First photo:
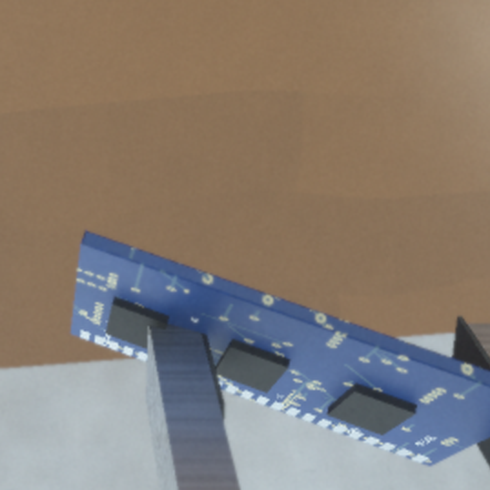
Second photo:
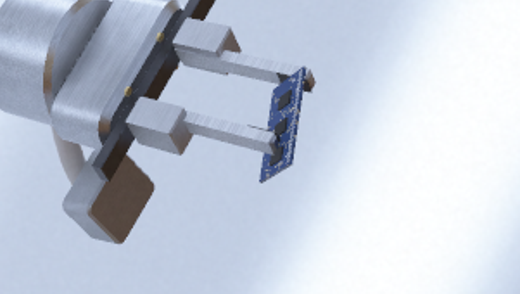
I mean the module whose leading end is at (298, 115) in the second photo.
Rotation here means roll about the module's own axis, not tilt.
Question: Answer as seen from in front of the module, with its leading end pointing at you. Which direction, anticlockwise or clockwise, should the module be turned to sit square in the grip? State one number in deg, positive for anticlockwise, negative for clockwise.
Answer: -19.5
